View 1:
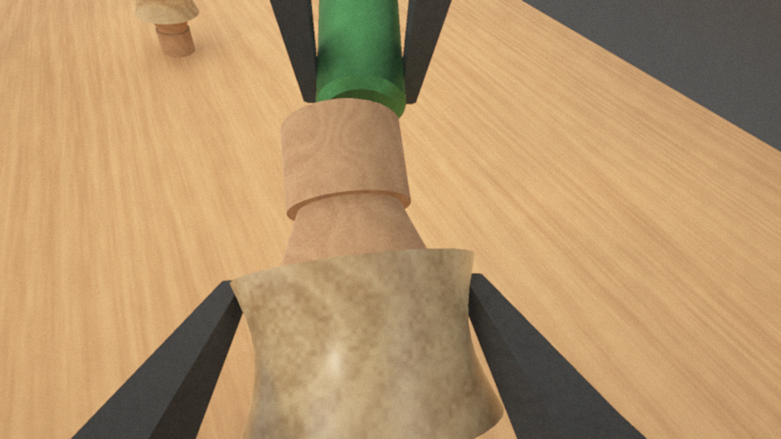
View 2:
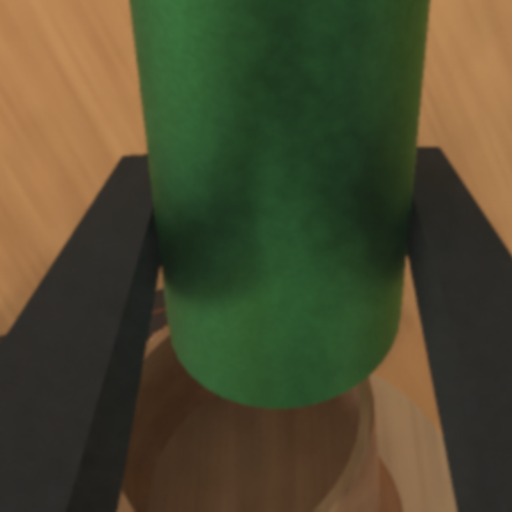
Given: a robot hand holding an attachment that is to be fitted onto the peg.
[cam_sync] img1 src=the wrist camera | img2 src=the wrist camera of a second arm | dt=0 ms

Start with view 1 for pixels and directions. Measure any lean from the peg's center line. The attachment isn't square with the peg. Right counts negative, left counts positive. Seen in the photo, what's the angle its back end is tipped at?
-6°
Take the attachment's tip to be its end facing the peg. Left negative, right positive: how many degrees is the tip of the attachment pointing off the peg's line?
-6°
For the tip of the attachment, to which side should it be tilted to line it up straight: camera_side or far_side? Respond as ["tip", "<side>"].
["tip", "far_side"]
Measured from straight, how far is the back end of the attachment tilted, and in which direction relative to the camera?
8°, away from the camera
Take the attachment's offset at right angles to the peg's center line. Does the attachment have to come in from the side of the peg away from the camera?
No
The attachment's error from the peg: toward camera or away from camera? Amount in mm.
Toward camera, 4.0 mm.
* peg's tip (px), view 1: (361, 113)
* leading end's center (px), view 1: (341, 129)
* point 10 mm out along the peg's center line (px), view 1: (362, 151)
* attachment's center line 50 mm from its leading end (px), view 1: (369, 380)
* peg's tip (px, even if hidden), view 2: (286, 320)
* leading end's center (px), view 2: (237, 413)
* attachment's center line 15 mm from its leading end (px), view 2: (258, 483)
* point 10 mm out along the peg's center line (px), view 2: (287, 390)
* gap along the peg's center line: 7.2 mm
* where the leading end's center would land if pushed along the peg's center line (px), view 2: (234, 361)
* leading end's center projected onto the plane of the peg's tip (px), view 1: (341, 102)
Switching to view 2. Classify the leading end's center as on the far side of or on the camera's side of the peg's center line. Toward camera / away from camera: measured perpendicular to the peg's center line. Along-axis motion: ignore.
camera's side
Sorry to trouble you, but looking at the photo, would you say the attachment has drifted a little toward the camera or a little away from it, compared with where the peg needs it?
toward
